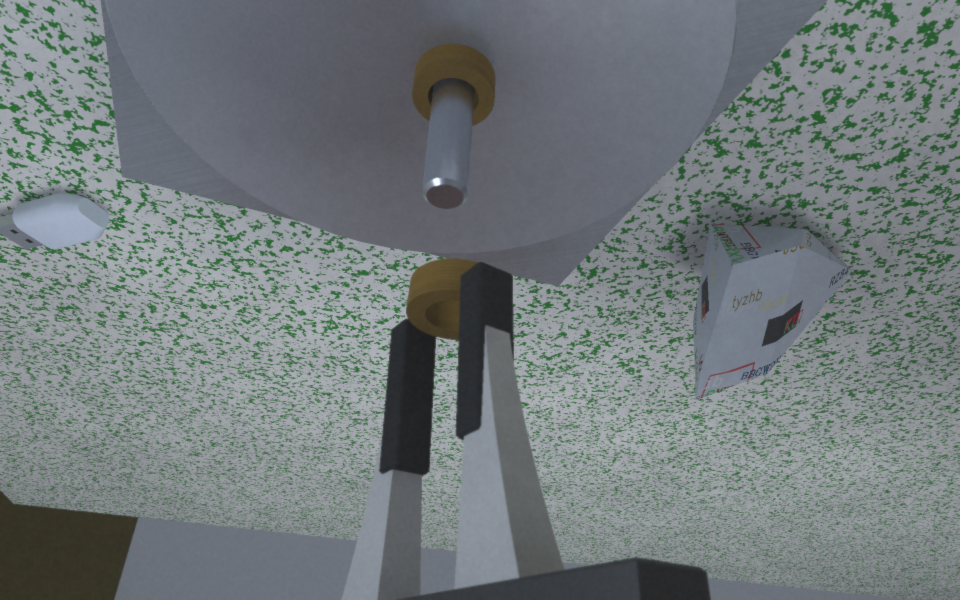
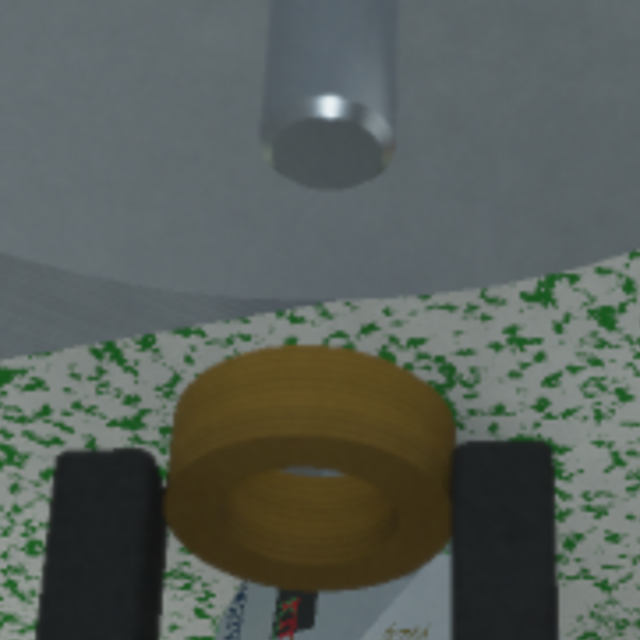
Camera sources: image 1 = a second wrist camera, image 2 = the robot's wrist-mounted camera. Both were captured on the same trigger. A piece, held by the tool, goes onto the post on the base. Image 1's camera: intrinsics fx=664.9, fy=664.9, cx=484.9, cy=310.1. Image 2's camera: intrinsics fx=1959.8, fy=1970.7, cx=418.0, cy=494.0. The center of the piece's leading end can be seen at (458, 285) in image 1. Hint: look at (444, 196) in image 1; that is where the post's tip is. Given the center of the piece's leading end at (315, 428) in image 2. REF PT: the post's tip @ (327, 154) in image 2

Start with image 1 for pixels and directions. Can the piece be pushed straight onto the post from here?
No. Move the piece 3.9 mm to the left and 2.8 mm toward the viewer. Then push it straight on.
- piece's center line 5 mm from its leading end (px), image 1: (456, 308)
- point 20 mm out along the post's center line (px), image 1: (437, 282)
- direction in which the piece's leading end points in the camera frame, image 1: [0.07, -0.85, 0.51]
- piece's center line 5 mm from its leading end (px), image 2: (310, 494)
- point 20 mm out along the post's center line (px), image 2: (313, 406)
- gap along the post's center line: 18.4 mm
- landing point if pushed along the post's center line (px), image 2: (326, 201)
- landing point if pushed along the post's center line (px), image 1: (463, 207)
